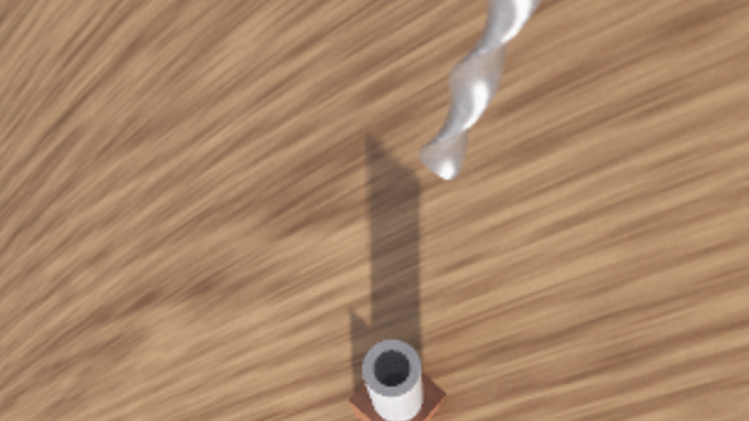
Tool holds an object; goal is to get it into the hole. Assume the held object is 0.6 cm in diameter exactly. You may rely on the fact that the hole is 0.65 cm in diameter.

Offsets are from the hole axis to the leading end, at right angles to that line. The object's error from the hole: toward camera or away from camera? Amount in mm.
Away from camera, 15.9 mm.
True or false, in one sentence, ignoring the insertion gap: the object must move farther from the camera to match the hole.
False, it must not move farther from the camera.
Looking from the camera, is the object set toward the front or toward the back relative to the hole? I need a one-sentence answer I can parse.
It is set toward the back.
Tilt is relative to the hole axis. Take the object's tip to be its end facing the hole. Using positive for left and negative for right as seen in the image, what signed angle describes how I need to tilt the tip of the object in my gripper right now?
-14°
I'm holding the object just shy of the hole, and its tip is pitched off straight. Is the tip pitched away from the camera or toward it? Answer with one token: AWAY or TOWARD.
TOWARD
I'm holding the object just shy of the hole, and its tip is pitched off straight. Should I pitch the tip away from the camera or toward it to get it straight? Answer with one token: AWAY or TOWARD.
AWAY
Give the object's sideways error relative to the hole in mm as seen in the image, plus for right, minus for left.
+8.8 mm
